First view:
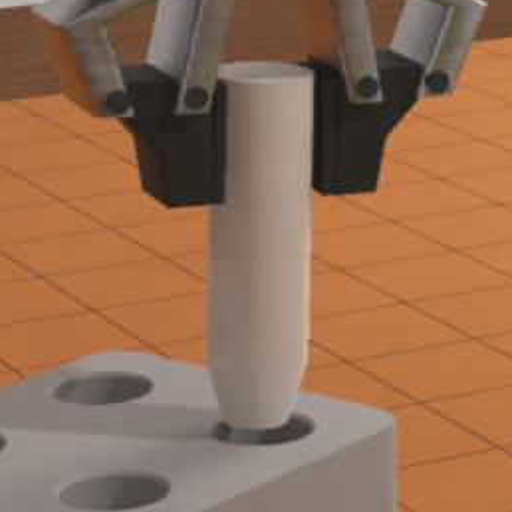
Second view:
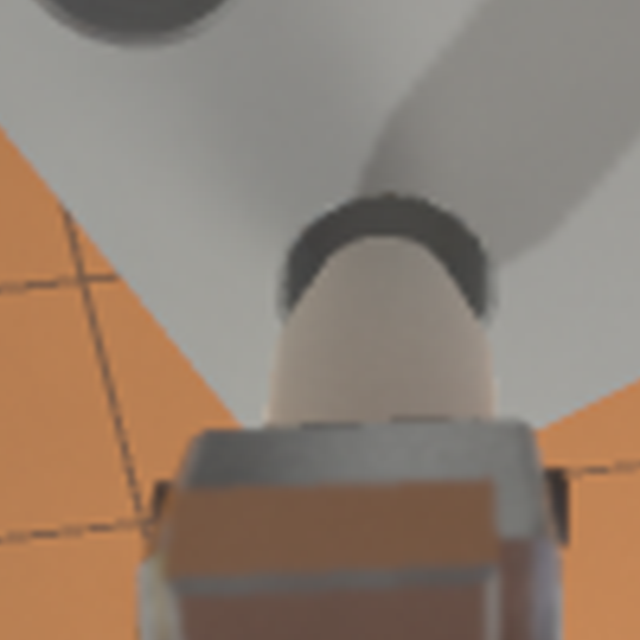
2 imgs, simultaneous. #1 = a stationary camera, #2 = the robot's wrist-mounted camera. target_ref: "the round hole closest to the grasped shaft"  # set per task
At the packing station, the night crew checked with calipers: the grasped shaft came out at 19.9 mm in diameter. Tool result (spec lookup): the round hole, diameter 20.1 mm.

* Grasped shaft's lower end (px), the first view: (255, 419)
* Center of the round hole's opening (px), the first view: (260, 427)
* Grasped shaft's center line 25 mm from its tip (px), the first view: (257, 296)
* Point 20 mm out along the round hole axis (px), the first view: (258, 329)
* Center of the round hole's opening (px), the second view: (387, 290)
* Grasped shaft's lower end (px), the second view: (383, 291)
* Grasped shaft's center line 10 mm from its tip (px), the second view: (382, 354)
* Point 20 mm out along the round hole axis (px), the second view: (387, 414)
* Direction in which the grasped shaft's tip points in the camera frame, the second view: [-0.08, -0.53, 0.84]
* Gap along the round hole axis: 2 mm
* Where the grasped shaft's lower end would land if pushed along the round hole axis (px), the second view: (383, 280)
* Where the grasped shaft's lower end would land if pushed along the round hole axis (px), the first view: (255, 428)
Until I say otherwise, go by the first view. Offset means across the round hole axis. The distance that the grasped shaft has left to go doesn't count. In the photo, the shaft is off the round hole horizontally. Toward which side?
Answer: The left side
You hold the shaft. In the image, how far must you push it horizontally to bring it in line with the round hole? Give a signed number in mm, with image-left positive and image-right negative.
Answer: -1 mm
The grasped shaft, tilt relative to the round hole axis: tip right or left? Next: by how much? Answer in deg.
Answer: 2 degrees left
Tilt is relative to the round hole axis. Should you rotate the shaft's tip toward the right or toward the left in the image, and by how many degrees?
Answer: Toward the right, 2°
